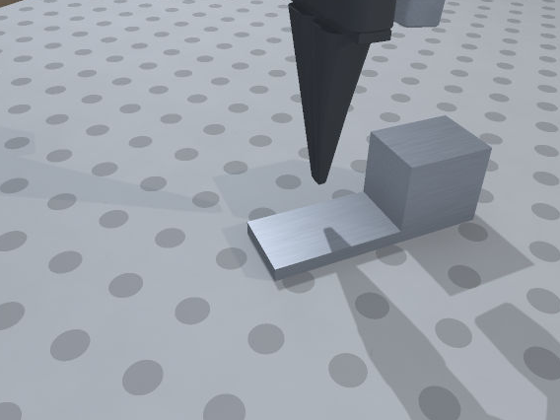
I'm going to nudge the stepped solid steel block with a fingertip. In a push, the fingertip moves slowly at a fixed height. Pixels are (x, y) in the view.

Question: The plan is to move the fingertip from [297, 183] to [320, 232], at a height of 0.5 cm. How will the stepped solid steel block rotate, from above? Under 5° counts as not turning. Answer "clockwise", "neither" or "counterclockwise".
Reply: counterclockwise
